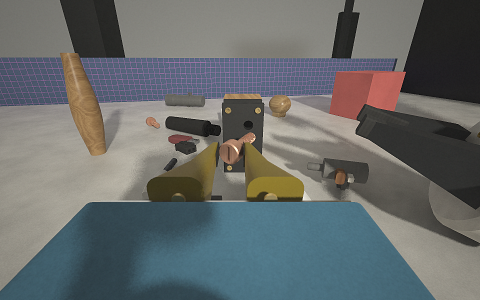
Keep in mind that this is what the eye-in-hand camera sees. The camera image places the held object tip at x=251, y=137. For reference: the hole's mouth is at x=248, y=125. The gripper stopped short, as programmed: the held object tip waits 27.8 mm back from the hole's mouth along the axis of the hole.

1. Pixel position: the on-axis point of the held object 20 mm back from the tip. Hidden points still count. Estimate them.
x=239, y=145
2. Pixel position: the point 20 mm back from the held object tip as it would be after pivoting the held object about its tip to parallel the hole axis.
x=252, y=147
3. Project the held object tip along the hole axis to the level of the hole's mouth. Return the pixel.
x=249, y=126
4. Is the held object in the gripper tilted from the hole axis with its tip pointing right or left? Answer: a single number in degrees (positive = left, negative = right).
-27
